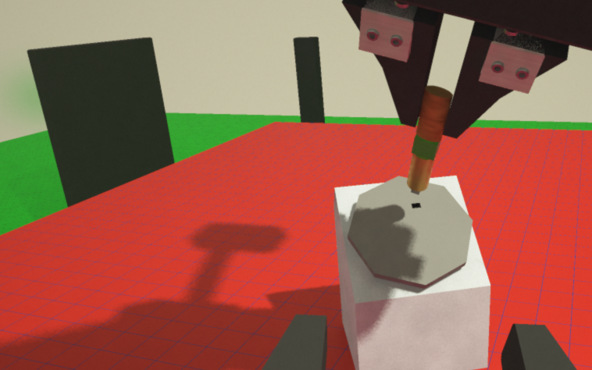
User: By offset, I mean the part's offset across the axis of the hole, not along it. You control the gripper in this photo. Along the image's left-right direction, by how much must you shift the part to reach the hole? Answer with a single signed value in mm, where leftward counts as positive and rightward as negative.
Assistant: -2.0 mm

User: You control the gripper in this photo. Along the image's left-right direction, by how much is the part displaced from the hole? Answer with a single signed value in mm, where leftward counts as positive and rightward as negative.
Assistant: +2.0 mm

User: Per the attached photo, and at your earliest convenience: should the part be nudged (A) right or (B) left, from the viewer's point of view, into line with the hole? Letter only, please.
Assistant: A

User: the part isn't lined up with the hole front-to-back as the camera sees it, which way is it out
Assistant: forward, toward the camera

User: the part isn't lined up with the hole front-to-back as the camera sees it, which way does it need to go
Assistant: back, away from the camera

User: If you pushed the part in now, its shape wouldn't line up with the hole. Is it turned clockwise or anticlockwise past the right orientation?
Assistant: It's turned clockwise past it.
